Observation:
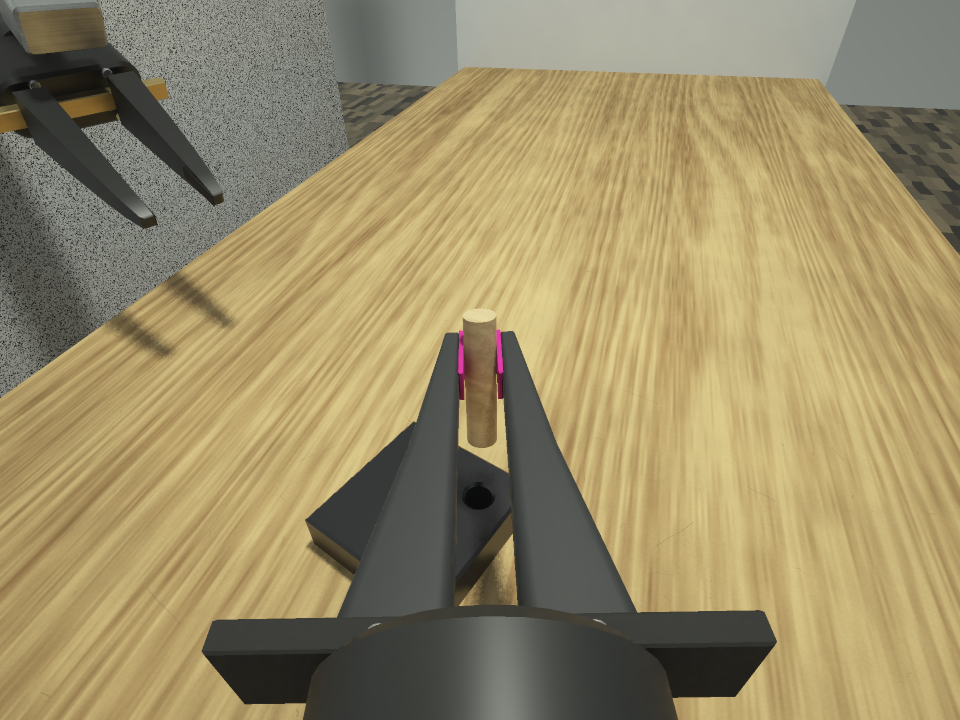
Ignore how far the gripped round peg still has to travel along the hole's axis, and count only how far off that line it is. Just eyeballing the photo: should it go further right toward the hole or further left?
It should go further left.
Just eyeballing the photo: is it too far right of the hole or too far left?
It's too far right.
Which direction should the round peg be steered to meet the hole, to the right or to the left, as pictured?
It should be steered to the left.
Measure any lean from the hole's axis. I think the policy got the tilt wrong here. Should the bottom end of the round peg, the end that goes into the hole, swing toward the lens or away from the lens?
away
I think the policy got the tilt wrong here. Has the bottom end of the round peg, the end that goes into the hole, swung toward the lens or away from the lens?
toward
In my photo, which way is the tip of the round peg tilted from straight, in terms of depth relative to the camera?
Toward the camera
